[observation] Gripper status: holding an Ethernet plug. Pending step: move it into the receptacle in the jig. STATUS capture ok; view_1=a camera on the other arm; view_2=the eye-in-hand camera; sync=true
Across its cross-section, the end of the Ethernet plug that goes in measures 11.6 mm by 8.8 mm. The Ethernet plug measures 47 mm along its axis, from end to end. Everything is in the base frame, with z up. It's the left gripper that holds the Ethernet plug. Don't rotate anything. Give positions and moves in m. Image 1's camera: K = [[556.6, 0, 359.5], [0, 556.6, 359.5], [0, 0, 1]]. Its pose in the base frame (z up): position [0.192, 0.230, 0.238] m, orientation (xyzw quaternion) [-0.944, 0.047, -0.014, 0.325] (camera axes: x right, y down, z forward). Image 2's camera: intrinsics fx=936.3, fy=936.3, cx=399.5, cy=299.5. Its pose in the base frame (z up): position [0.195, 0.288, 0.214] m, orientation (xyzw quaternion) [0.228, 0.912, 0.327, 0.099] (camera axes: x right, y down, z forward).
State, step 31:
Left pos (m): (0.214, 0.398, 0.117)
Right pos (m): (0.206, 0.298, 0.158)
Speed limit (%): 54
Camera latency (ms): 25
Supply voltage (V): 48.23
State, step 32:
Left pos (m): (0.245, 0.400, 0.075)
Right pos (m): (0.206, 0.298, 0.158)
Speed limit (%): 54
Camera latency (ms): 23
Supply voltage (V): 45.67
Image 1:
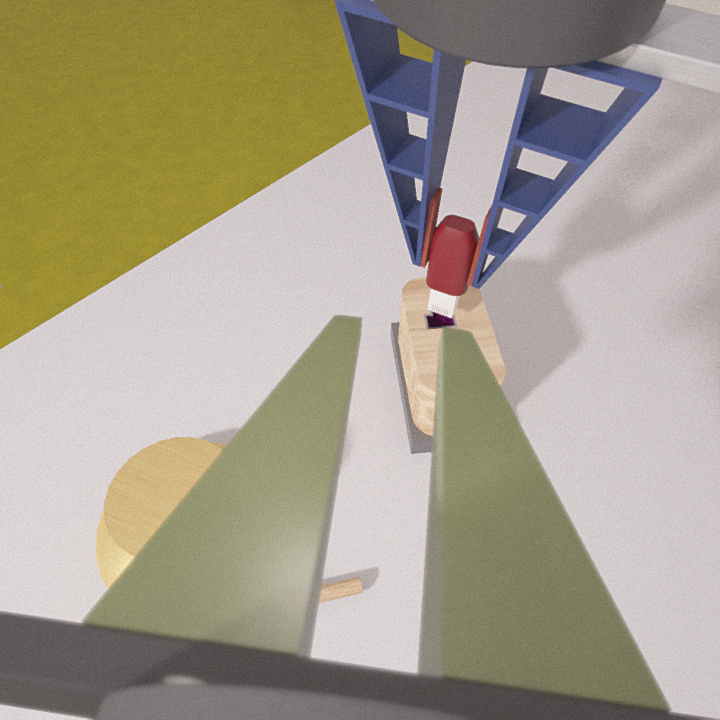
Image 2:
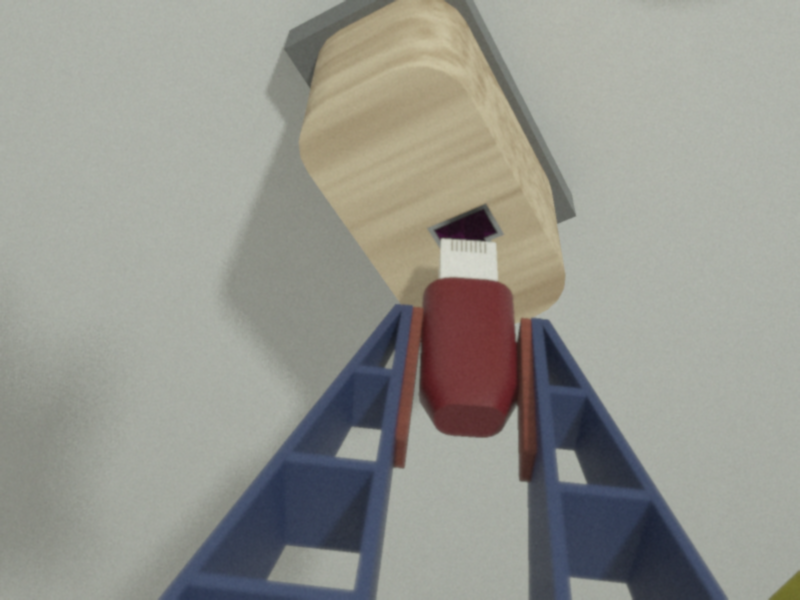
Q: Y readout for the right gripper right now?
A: 0.298 m

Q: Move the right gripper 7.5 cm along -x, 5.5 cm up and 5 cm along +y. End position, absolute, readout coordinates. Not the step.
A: (0.131, 0.348, 0.213)

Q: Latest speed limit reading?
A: 54%

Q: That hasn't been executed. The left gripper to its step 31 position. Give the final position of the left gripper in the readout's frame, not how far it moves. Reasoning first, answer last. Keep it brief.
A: Now at (0.245, 0.400, 0.075)
Move by (-0.031, -0.002, 0.042)
x: 0.245 - 0.031 = 0.214
y: 0.400 - 0.002 = 0.398
z: 0.075 + 0.042 = 0.117
So: (0.214, 0.398, 0.117)

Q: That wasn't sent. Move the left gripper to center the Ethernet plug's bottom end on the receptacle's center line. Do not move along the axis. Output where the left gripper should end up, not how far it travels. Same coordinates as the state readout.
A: (0.245, 0.400, 0.075)
